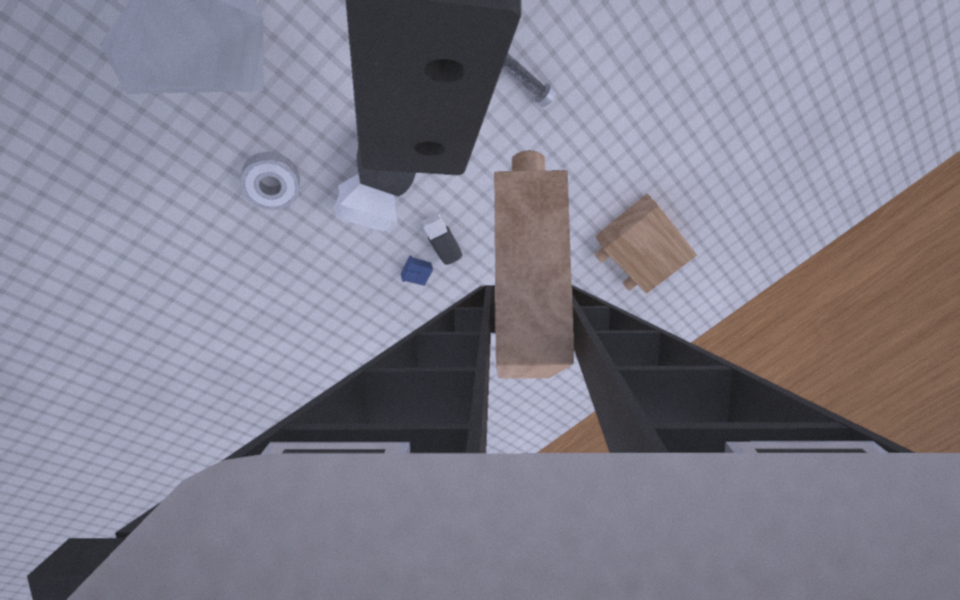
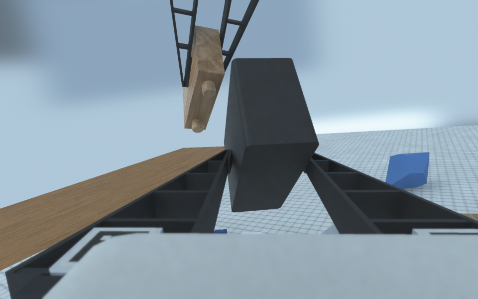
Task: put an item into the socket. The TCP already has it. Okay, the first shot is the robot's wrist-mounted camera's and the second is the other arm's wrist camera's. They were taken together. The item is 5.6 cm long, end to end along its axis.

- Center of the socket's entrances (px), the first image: (436, 114)
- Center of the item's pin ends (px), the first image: (525, 186)
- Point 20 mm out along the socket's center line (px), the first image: (435, 185)
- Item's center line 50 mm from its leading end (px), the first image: (528, 353)
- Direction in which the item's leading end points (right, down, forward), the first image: [0.00, -0.98, 0.18]
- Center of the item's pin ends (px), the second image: (203, 113)
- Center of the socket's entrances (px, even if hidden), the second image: (246, 110)
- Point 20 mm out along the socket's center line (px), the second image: (242, 88)
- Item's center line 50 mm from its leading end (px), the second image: (199, 65)
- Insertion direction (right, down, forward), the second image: [0.12, 0.85, -0.52]
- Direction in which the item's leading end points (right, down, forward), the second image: [0.13, 0.85, -0.52]
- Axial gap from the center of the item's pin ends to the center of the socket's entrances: 11.8 mm
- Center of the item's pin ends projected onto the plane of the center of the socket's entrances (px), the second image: (204, 126)
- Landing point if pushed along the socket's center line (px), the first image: (524, 149)

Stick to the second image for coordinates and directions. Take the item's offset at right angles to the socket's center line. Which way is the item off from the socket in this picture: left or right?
left

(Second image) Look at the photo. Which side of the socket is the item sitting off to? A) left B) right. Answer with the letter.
A

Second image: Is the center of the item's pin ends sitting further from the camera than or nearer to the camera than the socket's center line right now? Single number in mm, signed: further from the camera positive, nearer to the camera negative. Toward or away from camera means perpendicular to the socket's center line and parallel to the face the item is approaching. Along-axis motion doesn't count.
12.6

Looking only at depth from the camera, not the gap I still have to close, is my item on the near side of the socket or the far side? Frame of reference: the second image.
It's on the far side.

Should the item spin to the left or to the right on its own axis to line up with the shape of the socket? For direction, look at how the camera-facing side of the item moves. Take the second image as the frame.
Left

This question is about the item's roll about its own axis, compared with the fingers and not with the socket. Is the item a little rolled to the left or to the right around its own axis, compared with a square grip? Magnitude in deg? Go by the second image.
0 degrees

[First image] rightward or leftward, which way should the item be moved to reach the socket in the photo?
leftward

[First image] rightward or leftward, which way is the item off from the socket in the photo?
rightward
